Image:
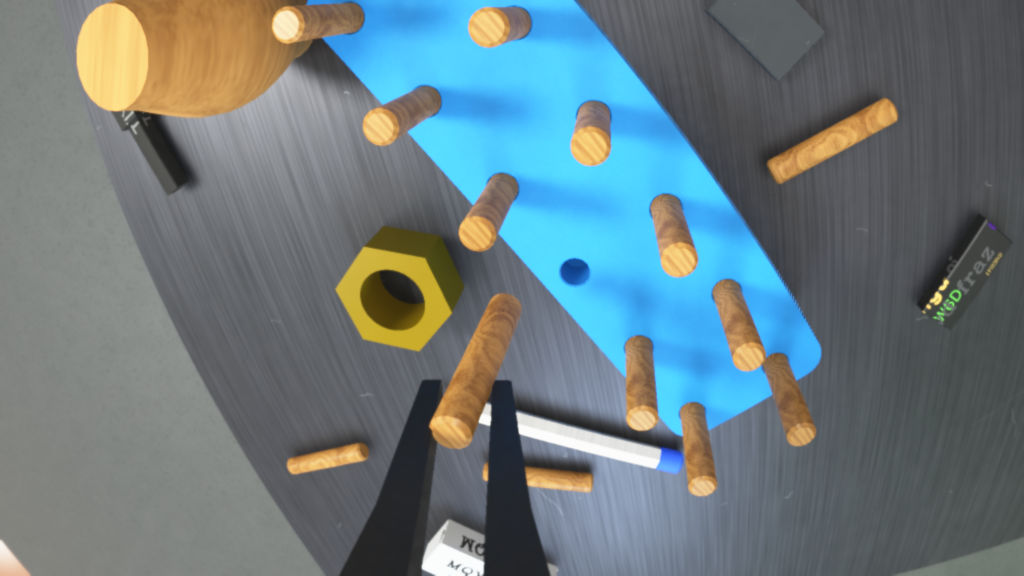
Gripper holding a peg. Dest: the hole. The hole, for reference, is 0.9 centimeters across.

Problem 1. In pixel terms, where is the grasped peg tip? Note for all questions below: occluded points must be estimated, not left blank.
(506, 306)
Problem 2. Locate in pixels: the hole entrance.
(575, 272)
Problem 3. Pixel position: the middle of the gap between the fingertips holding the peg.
(467, 387)
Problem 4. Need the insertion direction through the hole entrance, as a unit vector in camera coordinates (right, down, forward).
[0.15, -0.46, 0.88]
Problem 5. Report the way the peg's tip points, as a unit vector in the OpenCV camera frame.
[0.22, -0.49, 0.85]
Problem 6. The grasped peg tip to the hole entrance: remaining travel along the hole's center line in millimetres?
25.8 mm
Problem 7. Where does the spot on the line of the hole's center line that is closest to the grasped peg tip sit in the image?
(569, 315)
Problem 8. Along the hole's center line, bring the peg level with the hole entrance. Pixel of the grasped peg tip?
(520, 264)
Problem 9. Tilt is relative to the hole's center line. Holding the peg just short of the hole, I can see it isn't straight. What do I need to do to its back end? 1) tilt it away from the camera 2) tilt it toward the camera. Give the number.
2
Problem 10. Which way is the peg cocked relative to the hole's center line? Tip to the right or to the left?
right
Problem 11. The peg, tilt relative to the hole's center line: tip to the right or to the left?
right
